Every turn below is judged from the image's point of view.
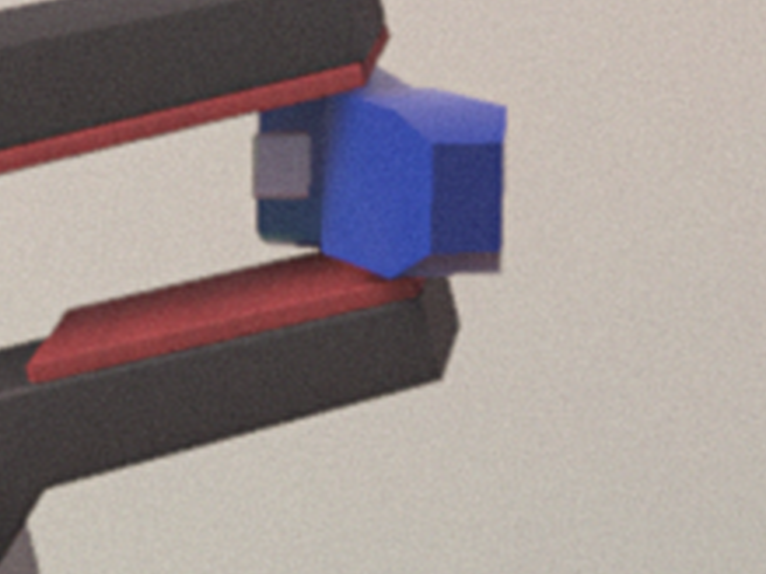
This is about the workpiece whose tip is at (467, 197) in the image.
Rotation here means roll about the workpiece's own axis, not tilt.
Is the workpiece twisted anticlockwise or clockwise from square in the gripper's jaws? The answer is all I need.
Clockwise
